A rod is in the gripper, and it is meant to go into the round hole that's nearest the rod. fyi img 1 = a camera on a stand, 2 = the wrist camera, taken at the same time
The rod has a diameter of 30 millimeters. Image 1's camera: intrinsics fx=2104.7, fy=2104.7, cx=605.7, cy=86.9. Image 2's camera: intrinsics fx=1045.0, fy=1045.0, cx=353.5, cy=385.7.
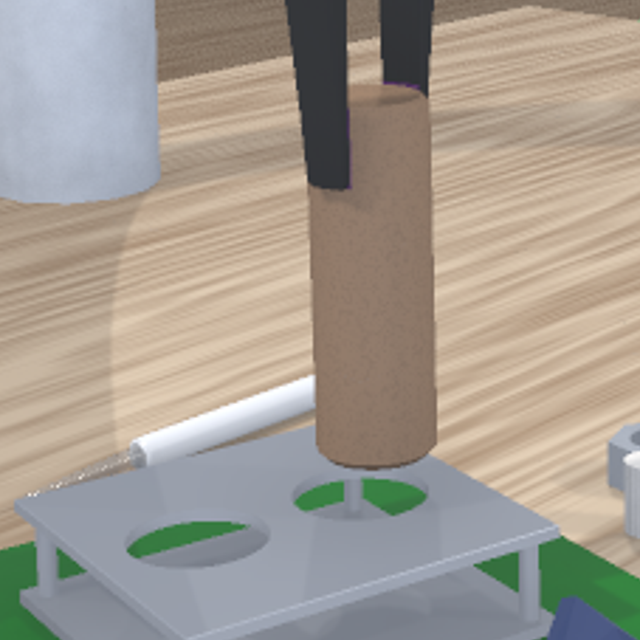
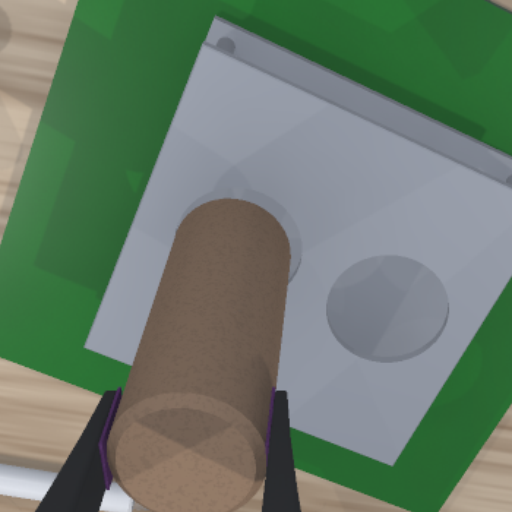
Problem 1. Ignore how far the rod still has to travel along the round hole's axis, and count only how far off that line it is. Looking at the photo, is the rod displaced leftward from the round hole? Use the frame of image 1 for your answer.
No
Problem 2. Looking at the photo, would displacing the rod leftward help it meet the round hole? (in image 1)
Yes
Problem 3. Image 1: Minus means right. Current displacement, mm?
-4 mm
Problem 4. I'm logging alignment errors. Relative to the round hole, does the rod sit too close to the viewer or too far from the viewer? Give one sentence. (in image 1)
It sits too close to the viewer.
